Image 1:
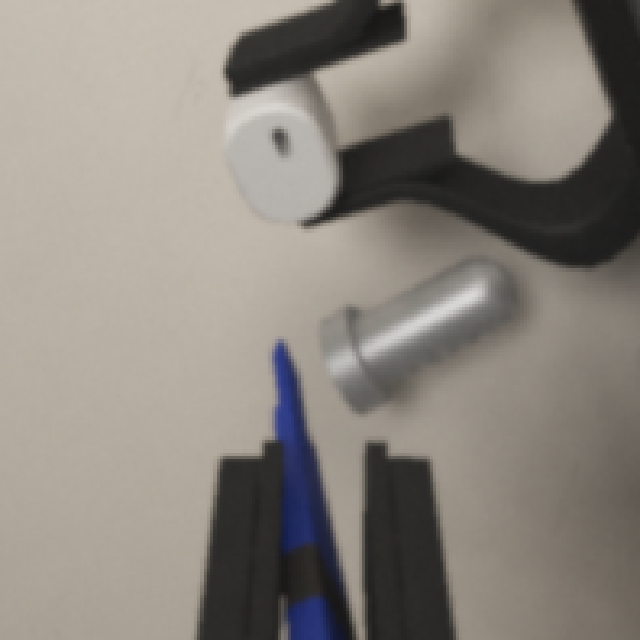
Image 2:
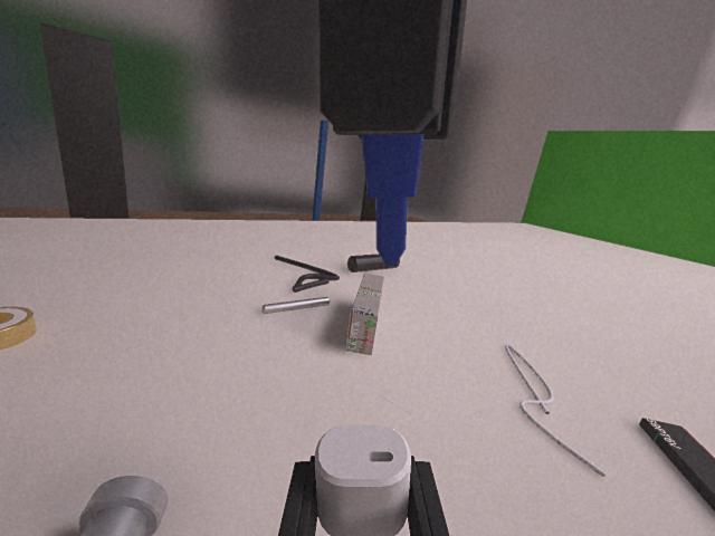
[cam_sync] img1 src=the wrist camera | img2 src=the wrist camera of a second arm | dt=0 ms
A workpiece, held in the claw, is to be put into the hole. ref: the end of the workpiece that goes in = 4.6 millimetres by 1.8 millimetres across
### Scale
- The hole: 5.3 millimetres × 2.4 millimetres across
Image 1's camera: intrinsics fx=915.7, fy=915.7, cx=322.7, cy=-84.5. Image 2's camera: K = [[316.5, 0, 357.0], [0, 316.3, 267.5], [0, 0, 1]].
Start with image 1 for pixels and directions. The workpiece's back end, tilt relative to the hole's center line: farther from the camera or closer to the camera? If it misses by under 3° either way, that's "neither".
neither
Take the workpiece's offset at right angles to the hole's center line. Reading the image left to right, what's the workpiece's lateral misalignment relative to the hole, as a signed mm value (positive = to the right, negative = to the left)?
+1.1 mm
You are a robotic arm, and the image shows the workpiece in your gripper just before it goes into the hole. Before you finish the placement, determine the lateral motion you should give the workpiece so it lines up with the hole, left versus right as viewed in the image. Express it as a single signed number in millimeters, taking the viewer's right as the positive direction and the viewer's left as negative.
-1.1 mm
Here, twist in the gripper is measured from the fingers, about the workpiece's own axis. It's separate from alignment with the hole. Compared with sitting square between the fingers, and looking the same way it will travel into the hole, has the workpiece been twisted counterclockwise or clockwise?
counterclockwise
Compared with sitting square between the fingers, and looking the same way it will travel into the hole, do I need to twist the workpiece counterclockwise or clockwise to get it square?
clockwise
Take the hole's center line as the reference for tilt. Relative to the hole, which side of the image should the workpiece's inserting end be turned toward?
Right
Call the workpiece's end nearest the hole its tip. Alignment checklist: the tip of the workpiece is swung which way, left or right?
left
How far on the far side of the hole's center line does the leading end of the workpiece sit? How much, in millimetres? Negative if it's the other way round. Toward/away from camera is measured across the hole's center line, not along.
-1.1
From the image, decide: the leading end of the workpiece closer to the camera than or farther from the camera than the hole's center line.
closer
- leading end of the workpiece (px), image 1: (282, 346)
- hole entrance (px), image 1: (282, 143)
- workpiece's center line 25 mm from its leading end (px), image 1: (316, 578)
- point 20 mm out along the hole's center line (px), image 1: (278, 225)
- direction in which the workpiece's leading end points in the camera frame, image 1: [-0.15, -0.26, 0.96]
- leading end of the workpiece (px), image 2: (390, 264)
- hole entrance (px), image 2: (380, 456)
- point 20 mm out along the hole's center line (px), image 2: (383, 375)
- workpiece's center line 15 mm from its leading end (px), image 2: (391, 166)
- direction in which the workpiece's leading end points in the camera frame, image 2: [0.04, 0.90, 0.43]
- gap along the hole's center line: 42.2 mm
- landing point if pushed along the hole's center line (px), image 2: (383, 463)
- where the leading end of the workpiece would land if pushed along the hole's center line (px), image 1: (290, 137)
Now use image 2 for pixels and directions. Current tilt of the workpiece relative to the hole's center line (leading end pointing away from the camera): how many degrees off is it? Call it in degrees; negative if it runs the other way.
7
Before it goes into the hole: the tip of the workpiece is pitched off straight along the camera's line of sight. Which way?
Away from the lens
